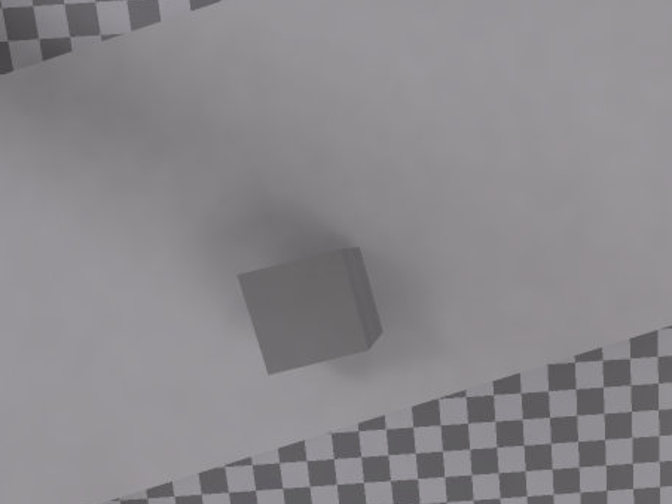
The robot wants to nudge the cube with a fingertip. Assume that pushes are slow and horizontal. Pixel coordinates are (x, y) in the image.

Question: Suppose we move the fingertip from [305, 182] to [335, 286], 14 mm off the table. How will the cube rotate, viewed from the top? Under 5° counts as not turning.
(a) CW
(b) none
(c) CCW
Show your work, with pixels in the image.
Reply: In the image, it goes mostly down.
The center of mass is at [317, 306]. Projected to the push's height, it's at [322, 303].
The push's line passes right of the center of mass.
Pushing down, right of the center of mass, turns it clockwise.
Answer: a
